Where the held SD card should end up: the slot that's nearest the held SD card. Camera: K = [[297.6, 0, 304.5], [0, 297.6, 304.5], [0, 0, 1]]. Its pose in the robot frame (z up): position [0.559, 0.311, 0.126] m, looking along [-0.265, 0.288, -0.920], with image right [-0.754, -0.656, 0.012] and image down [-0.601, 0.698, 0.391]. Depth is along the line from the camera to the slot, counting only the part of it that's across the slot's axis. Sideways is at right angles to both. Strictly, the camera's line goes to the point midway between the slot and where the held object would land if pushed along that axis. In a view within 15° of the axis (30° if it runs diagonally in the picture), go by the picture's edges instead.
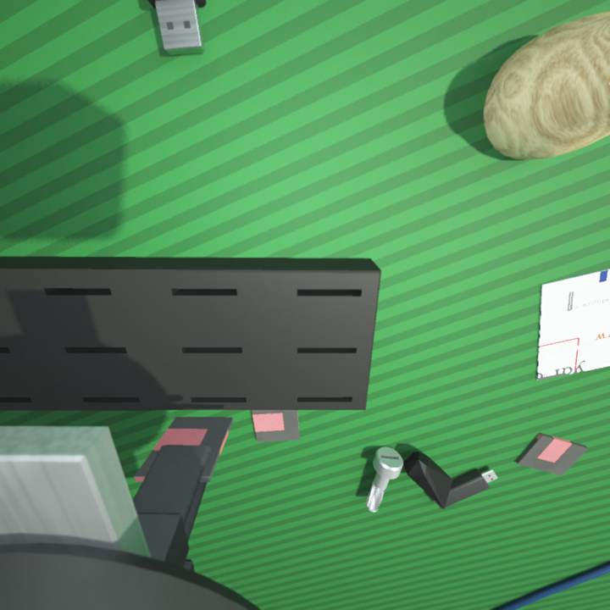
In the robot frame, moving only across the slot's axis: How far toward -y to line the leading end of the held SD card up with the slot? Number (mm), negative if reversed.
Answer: 5
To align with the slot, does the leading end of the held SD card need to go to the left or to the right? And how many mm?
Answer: right, 3 mm
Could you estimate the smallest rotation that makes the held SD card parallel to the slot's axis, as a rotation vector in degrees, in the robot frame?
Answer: [-7, -7, 0]
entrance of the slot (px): [218, 399]
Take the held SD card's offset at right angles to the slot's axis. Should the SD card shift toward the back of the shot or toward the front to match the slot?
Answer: Toward the front
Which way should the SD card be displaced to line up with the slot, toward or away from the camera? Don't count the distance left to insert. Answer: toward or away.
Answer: toward
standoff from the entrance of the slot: 9 mm
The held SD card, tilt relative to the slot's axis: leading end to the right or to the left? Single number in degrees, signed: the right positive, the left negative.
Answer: 4
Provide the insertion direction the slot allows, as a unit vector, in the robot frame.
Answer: [0.00, 0.00, -1.00]
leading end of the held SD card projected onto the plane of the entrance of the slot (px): [210, 404]
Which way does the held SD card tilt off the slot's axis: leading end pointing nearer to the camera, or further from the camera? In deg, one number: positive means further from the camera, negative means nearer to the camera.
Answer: 8
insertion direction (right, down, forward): [-0.01, -0.39, 0.92]
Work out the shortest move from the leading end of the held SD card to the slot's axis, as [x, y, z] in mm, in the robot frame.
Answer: [-1.2, -4.6, 0.0]
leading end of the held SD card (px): [204, 418]
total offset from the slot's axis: 5 mm
